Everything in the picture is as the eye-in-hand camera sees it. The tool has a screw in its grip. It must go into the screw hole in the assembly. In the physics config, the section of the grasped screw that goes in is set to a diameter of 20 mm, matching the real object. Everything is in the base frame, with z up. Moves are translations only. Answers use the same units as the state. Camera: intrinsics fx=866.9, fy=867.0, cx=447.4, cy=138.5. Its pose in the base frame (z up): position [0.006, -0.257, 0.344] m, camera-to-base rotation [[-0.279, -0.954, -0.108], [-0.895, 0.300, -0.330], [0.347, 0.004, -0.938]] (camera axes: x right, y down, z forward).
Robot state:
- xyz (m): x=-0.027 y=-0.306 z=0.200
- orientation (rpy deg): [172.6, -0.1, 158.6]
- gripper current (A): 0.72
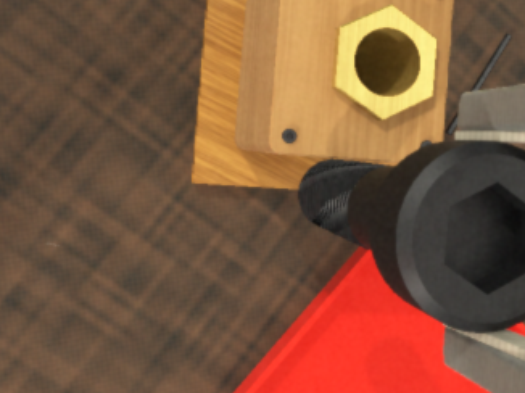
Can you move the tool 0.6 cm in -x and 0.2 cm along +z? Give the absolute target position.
x=-0.033 y=-0.306 z=0.202

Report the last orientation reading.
[172.6, -0.1, 158.6]
